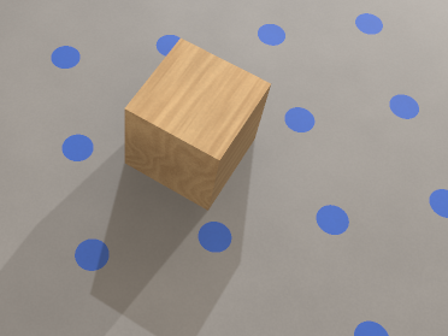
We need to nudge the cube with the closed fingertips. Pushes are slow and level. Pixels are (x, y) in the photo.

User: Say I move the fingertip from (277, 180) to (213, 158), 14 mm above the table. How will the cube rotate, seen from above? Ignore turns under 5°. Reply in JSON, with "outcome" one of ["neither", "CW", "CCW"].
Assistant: {"outcome": "CW"}
